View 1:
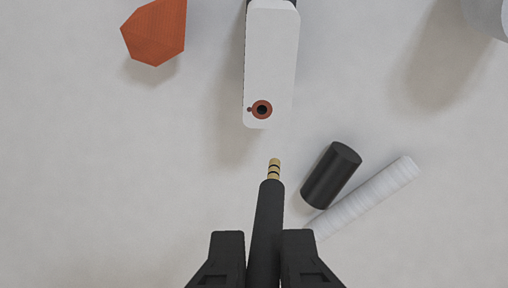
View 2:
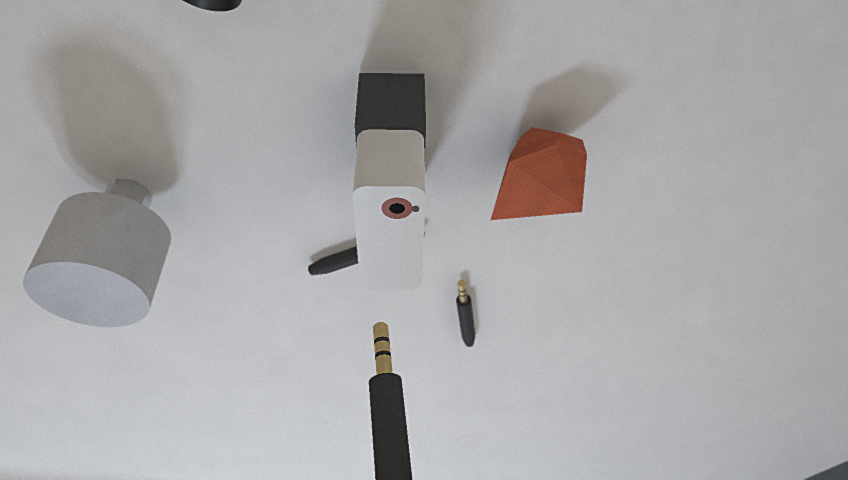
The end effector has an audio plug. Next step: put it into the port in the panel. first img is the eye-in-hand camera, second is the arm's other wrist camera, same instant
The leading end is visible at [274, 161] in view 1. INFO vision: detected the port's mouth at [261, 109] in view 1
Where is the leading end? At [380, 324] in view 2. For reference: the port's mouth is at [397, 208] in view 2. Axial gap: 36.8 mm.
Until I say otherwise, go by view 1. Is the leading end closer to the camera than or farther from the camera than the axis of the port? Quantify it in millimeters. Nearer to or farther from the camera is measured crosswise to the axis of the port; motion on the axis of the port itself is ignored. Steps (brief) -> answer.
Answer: View 1: leading end at [274, 161], port at [261, 109]
View 2: leading end at [380, 324], port at [397, 208]
Let g be the gap along the axis, d the offset away from view 1's camera, and s the offset to the right in view 1
s ≈ 3.3 mm
In view 1 it looks 16.1 mm out along the axis: 0.4 g + 0.91 d - 0.03 s = 16.1
In view 2 it looks 26.5 mm out along the axis: 0.74 g - 0.67 d + 0.09 s = 26.5
Solving: g = 36.9 mm, d = 1.6 mm
Final answer: 1.6 mm farther
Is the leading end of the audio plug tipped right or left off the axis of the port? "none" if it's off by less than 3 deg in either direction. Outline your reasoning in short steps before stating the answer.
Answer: Leading end at [274, 161]
30 mm back along its center line: [267, 229]
If it were straight, that would be at [281, 229]
The difference has a component of 13.2 px left
At about 4.24 px/mm, that's 13.2 / 4.24 = 3.1 mm
Its tail end leans asin(3.1 / 30) = 6° that way, so its leading end points right
Final answer: right
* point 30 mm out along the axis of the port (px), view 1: [263, 147]
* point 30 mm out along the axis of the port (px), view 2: [395, 302]
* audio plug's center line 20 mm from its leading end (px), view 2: [387, 407]
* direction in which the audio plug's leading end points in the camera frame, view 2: [-0.12, -0.76, 0.64]
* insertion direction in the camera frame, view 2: [-0.02, -0.77, 0.64]
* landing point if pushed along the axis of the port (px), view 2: [384, 205]
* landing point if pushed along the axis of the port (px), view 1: [270, 112]
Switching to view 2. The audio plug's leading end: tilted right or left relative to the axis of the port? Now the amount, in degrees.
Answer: 6 deg left
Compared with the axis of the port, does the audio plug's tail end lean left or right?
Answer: right
